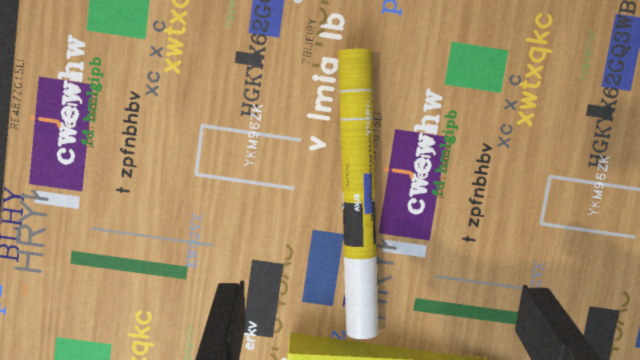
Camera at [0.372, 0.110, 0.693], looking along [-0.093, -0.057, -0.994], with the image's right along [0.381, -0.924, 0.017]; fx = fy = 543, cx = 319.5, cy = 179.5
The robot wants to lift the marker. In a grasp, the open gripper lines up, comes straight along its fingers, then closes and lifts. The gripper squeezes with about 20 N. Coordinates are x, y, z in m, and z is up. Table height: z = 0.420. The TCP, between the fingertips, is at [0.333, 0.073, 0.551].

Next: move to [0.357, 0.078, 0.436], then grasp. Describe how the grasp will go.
It slips out as the fingers close.

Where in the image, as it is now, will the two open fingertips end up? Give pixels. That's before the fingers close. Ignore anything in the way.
[282, 174] and [437, 177]

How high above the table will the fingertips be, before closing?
0.016 m
